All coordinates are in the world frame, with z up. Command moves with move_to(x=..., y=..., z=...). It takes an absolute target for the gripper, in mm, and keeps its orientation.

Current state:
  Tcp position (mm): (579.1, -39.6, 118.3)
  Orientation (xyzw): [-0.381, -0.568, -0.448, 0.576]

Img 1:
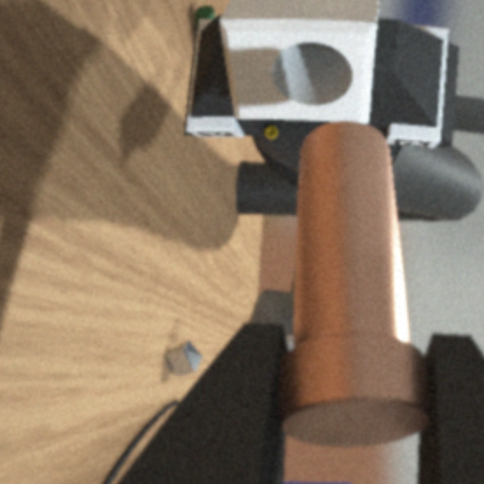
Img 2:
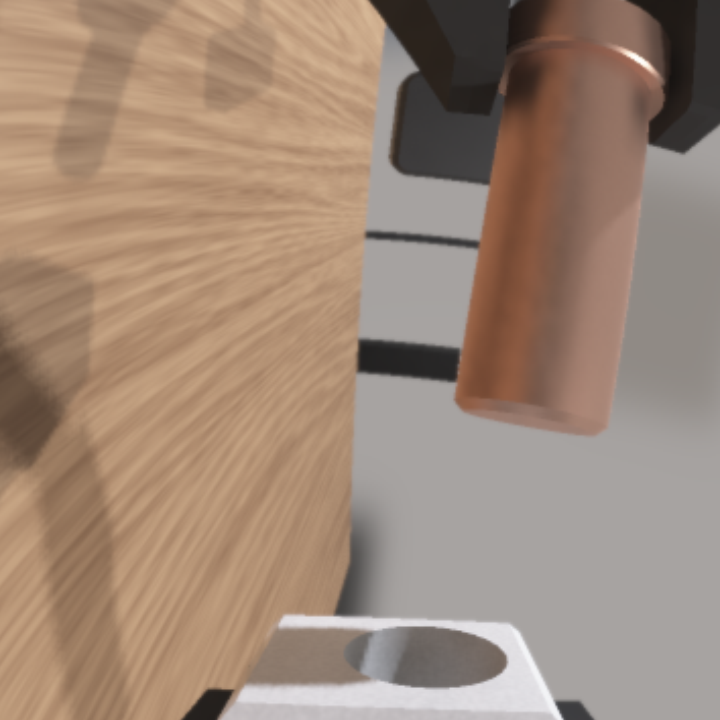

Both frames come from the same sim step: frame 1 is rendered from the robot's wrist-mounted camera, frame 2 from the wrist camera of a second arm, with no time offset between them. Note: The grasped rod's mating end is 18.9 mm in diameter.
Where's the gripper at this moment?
(579.1, -39.6, 118.3)
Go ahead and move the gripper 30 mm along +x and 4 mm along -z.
move_to(x=609.1, y=-39.6, z=114.3)
